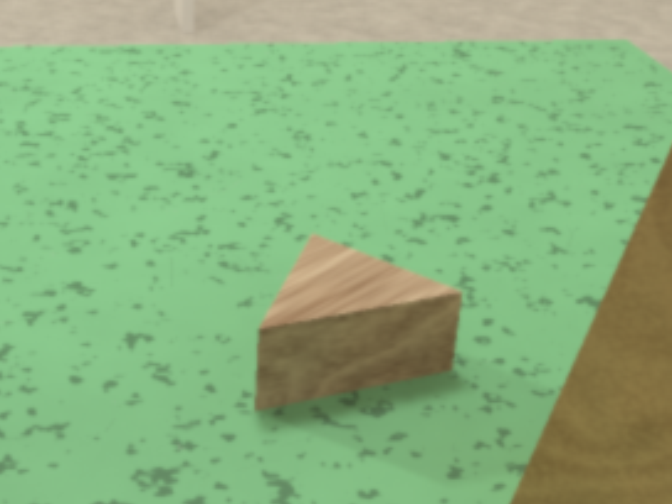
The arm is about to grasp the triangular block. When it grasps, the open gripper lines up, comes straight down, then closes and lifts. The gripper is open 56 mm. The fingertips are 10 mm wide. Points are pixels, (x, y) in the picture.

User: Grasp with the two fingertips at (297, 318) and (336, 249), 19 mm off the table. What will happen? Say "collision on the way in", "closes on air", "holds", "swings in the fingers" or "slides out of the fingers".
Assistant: collision on the way in
